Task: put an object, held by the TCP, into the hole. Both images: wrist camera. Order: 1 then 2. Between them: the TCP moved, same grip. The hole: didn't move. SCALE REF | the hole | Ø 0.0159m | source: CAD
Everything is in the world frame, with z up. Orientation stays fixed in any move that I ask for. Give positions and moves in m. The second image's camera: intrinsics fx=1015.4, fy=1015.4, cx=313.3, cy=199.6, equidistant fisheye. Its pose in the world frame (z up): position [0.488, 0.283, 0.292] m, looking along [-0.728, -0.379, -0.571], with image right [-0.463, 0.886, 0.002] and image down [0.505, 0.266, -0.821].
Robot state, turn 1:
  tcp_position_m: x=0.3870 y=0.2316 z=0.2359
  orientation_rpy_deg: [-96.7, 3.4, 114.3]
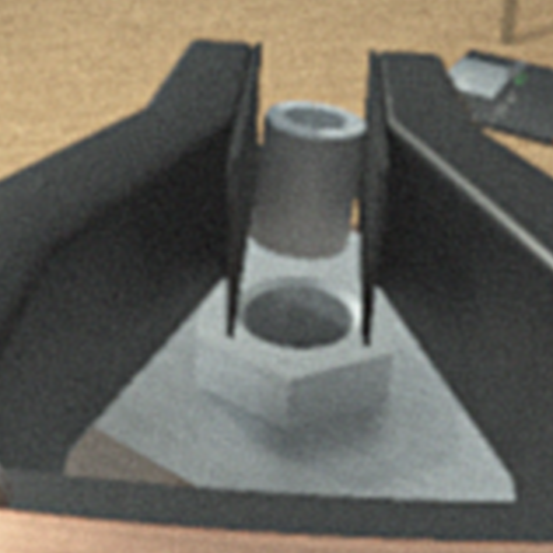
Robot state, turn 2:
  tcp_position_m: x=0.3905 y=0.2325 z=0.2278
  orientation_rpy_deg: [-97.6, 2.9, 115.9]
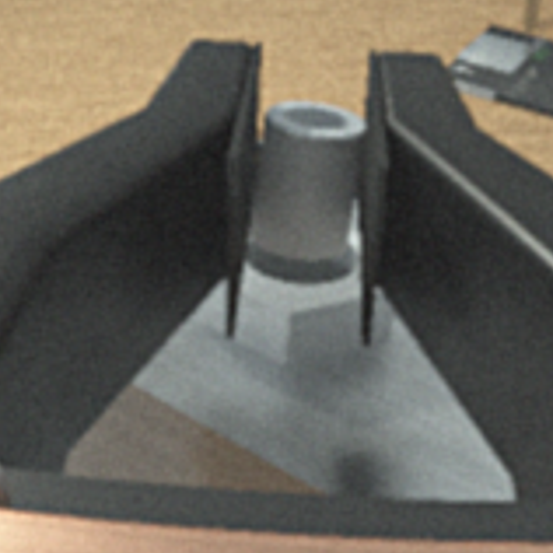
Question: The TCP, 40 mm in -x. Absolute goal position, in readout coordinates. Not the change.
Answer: x=0.3505 y=0.2325 z=0.2278
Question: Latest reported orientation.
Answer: [-97.6, 2.9, 115.9]
